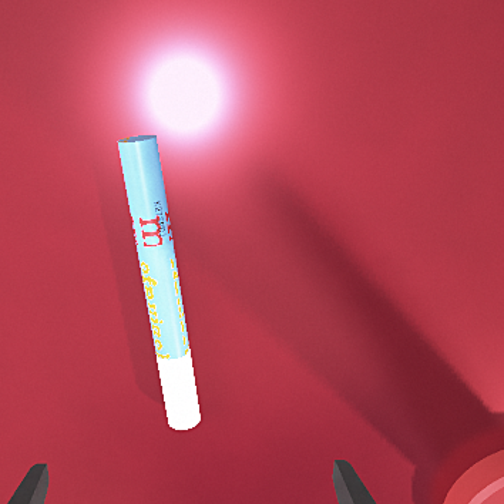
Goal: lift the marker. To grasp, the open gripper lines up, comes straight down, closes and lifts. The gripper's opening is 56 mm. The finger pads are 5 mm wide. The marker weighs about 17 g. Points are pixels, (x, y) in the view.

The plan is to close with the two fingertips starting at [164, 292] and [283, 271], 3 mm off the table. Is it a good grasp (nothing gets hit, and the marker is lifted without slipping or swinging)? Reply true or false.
false
